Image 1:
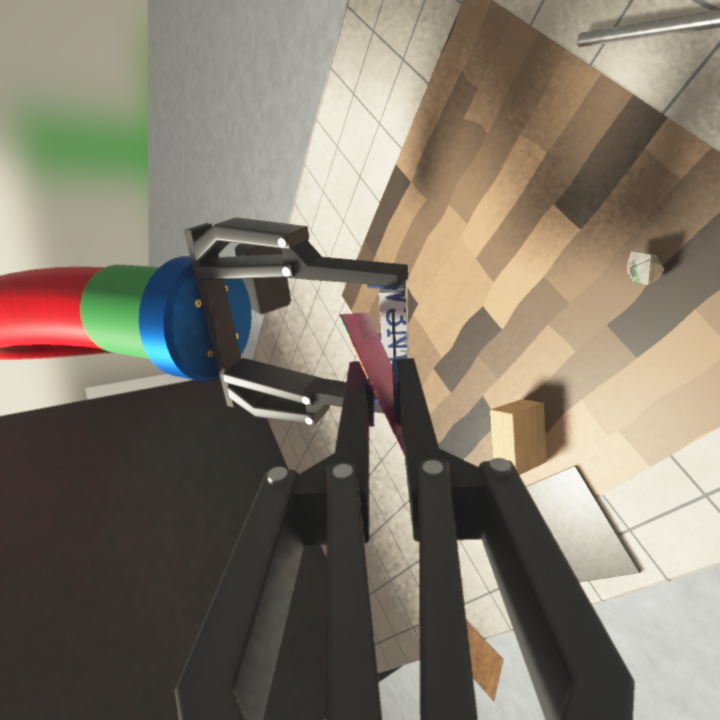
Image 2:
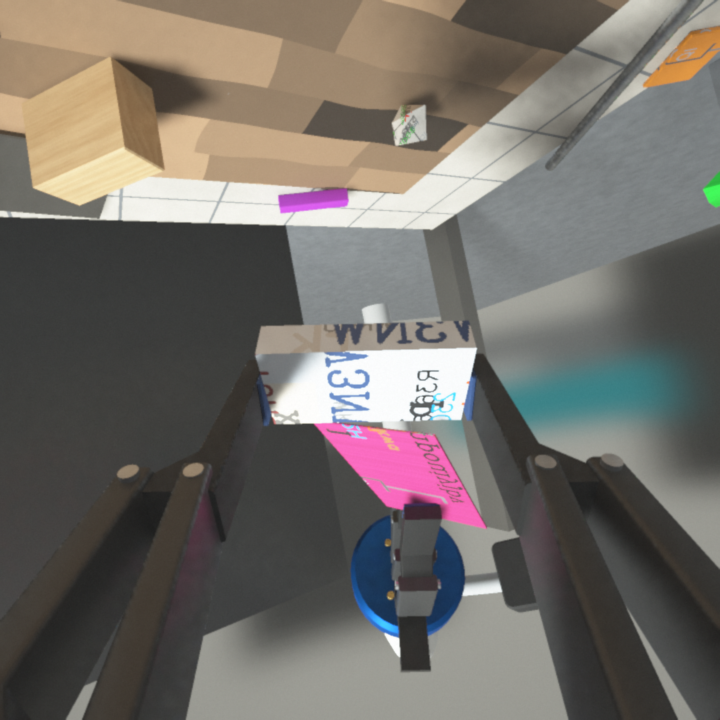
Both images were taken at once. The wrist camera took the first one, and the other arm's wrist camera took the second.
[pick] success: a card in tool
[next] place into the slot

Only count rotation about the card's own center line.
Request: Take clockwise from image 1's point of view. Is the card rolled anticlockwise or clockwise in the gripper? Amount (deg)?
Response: 22° anticlockwise
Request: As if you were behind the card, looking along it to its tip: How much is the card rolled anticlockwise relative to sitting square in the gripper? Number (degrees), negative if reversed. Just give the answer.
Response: +22
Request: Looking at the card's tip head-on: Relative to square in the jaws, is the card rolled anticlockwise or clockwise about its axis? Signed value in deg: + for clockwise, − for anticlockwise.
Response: +22
